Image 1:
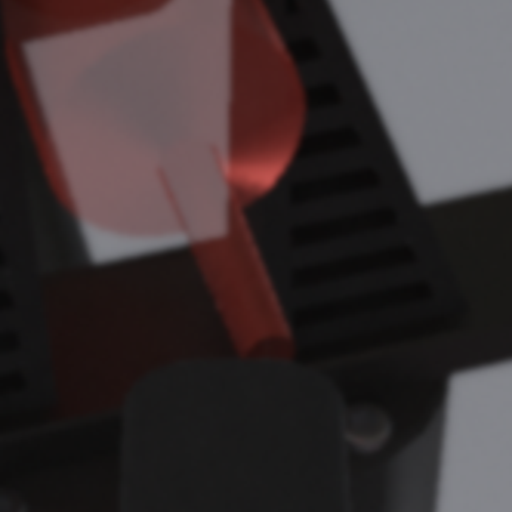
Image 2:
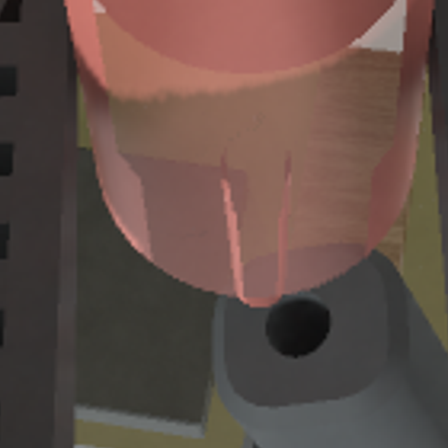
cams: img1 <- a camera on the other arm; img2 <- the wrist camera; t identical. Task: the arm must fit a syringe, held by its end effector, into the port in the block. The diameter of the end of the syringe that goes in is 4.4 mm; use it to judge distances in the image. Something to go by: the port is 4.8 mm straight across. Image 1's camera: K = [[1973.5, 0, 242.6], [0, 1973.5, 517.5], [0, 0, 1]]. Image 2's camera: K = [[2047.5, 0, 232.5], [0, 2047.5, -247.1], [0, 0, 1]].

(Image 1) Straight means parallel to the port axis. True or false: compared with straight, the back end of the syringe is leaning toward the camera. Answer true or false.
false
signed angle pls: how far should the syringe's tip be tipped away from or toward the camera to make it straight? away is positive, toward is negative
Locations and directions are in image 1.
+2°
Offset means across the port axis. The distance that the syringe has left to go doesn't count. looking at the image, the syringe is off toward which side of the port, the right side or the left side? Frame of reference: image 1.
the right side
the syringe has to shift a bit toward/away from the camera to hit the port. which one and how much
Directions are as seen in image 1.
away, 2 mm
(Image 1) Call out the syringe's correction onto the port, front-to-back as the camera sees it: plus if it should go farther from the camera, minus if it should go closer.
+2 mm
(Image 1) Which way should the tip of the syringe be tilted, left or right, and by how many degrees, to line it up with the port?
Left, 16 degrees
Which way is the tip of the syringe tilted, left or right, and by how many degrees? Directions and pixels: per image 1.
Right, 16 degrees
